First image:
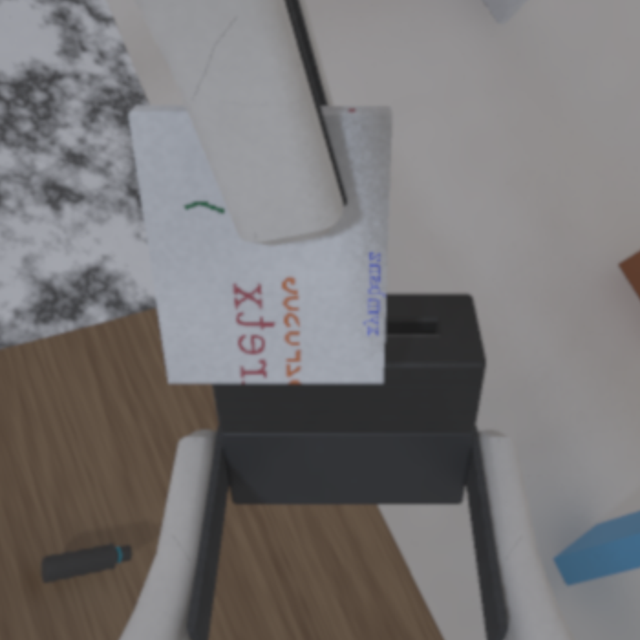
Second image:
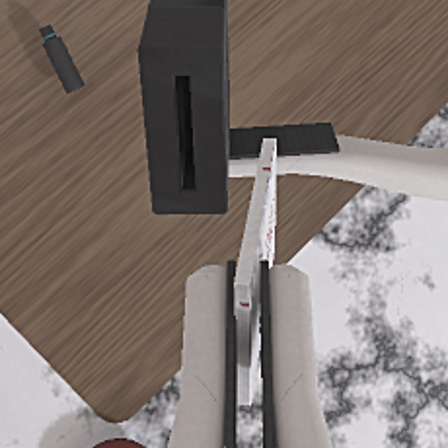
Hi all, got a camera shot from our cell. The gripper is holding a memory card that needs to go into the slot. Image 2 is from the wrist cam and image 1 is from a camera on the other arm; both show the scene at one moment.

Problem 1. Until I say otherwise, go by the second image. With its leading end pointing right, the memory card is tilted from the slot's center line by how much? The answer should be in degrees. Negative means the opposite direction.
8.2
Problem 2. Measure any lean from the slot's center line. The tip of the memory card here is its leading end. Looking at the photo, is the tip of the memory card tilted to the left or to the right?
To the right.
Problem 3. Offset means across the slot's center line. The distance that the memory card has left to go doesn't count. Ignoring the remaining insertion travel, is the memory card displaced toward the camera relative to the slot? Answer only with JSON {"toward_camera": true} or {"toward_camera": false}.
{"toward_camera": false}
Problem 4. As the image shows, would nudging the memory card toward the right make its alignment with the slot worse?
Yes
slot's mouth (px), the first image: (347, 326)
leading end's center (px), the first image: (276, 378)
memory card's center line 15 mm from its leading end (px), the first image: (270, 265)
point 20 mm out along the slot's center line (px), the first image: (347, 205)
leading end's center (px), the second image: (269, 194)
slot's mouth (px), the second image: (185, 136)
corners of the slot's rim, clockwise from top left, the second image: (174, 76), (189, 76), (195, 191), (182, 191)
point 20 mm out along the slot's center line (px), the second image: (176, 214)
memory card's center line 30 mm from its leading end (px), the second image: (245, 336)
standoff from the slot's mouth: 6.2 mm
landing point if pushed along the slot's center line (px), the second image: (268, 172)
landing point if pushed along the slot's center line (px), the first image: (279, 412)
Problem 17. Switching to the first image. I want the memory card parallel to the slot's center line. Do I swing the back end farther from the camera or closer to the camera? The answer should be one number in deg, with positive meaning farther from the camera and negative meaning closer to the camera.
-8.2
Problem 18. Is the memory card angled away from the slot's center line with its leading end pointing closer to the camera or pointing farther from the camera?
closer
